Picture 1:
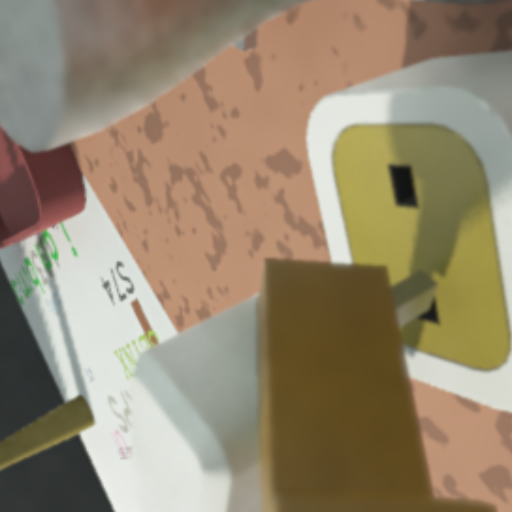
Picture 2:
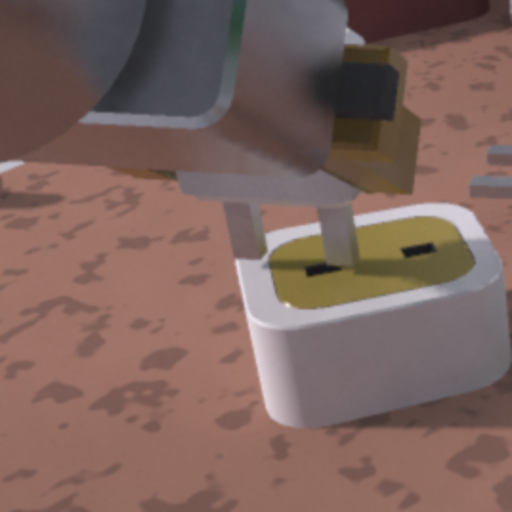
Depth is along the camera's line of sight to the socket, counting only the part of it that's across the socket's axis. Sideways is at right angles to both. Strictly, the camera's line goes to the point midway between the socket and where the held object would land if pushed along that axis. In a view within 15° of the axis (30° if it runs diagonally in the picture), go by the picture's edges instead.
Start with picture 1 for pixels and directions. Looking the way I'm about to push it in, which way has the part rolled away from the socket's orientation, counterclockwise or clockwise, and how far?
Clockwise, 31°.
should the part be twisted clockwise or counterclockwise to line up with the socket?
counterclockwise
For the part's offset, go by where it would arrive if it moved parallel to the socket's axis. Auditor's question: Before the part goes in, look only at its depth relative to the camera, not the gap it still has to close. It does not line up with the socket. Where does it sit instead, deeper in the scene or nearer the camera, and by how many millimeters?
Deeper in the scene, 10.2 mm
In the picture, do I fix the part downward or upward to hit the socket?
Fix it upward in the picture.
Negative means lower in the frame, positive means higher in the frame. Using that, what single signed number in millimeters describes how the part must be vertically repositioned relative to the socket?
+12.5 mm
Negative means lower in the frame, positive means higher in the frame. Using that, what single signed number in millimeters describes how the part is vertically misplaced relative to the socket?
-12.5 mm
